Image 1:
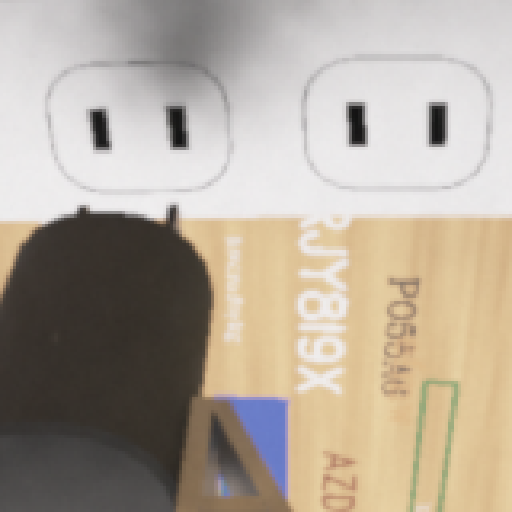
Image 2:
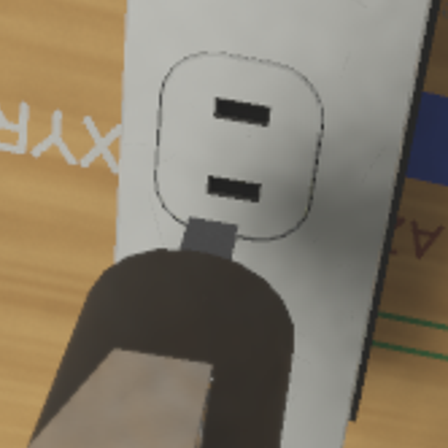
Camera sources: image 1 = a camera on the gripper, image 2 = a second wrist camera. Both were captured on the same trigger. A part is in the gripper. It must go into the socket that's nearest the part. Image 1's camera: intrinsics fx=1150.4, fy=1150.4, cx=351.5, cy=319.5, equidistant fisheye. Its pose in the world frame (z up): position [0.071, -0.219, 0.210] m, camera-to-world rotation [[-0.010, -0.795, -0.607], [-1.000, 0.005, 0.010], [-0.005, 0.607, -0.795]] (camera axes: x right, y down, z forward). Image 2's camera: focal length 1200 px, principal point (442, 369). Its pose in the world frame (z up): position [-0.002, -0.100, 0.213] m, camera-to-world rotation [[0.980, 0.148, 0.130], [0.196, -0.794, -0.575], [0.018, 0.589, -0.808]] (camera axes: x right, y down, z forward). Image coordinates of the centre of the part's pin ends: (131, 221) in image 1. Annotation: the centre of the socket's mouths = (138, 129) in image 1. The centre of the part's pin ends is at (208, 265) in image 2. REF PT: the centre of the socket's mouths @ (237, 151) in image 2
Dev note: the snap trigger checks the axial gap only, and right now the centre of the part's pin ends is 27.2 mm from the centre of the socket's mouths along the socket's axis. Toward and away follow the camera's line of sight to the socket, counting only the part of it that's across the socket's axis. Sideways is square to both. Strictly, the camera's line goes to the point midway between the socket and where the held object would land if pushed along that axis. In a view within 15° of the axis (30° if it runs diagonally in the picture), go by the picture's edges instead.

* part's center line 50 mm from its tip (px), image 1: (67, 476)
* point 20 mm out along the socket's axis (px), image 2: (220, 216)
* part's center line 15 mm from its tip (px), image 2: (191, 331)
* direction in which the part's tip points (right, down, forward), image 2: [-0.02, -0.61, 0.80]
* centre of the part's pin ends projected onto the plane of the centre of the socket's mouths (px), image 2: (234, 171)
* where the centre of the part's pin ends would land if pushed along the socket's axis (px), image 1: (159, 129)
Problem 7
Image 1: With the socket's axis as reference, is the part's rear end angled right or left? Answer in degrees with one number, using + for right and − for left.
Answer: 1
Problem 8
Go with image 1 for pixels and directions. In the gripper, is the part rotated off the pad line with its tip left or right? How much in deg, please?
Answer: 0 degrees
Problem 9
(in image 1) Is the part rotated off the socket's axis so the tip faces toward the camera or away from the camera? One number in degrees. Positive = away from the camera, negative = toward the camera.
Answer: 1
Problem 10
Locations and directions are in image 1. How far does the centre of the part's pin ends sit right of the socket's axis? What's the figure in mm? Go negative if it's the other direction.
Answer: 3.2
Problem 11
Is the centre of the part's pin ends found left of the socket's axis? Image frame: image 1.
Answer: no
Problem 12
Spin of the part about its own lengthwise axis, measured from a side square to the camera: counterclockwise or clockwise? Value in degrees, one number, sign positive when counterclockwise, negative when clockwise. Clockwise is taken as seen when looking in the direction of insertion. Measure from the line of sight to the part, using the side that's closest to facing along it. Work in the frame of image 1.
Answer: 18
